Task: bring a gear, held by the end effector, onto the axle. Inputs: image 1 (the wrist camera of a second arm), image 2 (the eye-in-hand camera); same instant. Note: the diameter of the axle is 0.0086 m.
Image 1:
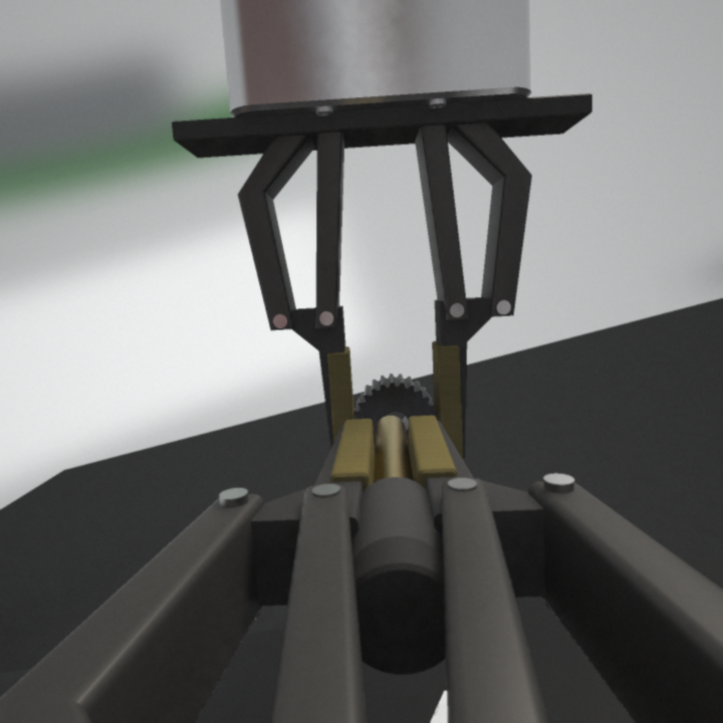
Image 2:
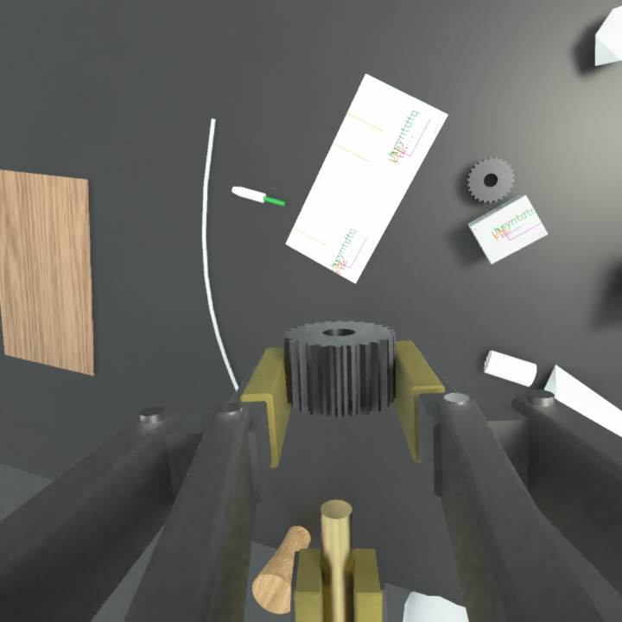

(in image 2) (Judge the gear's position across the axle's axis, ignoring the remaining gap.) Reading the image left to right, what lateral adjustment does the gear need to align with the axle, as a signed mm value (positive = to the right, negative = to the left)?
-2 mm
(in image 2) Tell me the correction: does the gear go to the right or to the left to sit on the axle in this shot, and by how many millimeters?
To the left, 2 millimeters
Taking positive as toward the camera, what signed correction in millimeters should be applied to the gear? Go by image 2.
+7 mm
